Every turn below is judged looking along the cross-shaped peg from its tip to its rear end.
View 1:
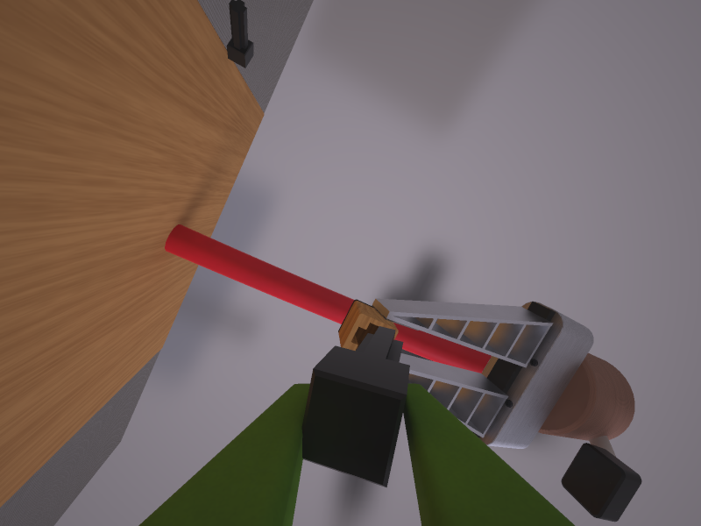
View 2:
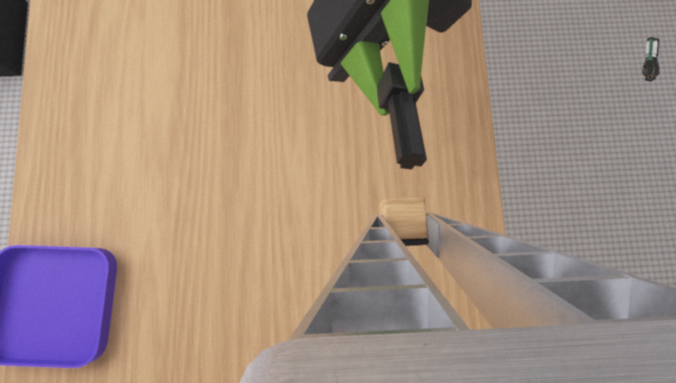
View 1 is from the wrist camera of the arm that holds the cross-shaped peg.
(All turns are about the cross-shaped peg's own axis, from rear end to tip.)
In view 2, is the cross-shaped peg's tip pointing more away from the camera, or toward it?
toward
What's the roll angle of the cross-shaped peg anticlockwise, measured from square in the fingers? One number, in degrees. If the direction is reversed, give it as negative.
+11.3
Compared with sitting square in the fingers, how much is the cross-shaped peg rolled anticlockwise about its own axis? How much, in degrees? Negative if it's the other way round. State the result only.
+11.3
